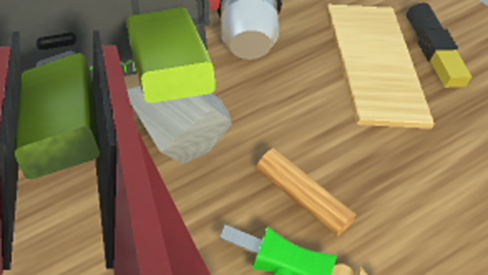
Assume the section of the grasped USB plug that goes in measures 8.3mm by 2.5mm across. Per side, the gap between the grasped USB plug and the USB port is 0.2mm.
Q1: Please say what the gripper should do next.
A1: Turn the grasped USB plug 10° clockwise, as seen from its back end. Then push it straight in.
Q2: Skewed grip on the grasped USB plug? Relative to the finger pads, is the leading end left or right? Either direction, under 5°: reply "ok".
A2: ok
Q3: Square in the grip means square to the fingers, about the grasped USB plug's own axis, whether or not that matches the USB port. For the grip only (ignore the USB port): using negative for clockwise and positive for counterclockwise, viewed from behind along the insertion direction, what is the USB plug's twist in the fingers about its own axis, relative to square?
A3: 20°
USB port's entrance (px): (56, 41)
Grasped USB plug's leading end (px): (56, 61)
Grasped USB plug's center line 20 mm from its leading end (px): (56, 105)
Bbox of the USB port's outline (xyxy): [35, 32, 77, 50]
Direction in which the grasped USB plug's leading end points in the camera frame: [-0.01, -0.40, 0.92]
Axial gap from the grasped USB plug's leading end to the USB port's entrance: 11.1 mm
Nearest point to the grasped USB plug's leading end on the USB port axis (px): (56, 61)
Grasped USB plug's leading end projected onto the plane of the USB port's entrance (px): (56, 41)
